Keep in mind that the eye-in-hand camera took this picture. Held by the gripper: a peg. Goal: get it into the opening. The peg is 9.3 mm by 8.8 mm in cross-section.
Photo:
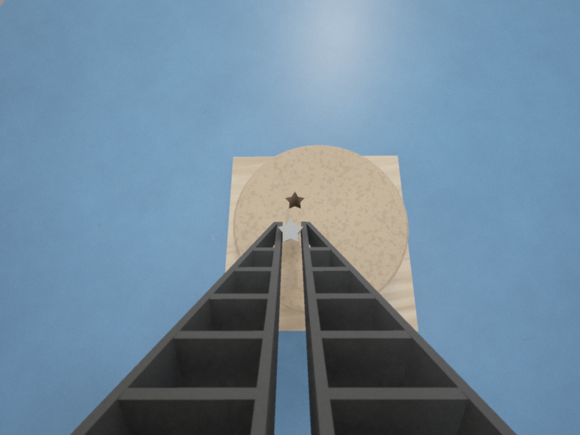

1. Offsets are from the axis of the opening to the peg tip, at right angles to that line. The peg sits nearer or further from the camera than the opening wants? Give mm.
Nearer, 19.3 mm.

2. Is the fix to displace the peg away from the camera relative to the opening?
Yes

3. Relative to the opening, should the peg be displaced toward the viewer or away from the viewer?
Away from the viewer

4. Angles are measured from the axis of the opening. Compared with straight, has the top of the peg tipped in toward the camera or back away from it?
It has tipped 14 degrees in toward the camera.

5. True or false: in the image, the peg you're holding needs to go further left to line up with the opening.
False
